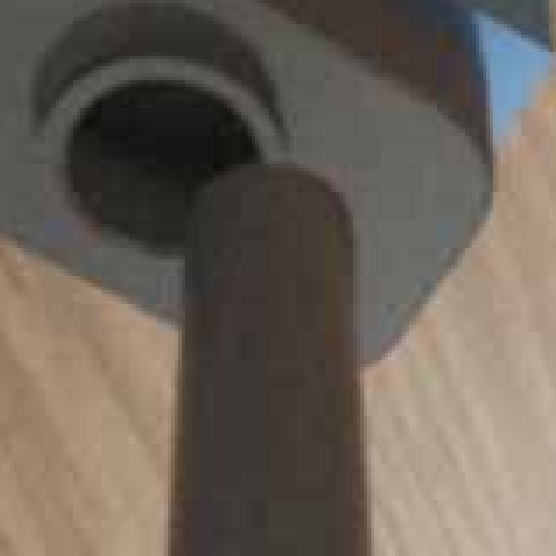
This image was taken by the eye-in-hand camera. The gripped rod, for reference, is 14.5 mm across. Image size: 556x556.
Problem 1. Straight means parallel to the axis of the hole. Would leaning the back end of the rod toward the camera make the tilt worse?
No

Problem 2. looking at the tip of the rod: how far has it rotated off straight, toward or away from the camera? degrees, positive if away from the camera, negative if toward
-3°

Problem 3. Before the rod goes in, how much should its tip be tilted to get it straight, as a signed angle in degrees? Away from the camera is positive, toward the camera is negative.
+3°

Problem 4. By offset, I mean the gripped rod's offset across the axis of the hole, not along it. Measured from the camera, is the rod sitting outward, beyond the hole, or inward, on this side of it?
Inward

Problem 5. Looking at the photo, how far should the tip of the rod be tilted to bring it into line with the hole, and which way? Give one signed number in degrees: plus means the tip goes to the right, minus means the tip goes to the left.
4°

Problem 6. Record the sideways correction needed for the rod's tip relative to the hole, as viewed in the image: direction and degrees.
Right, 4°

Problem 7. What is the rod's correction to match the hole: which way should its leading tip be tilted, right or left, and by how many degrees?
Right, 4 degrees

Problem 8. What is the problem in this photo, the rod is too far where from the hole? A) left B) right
B
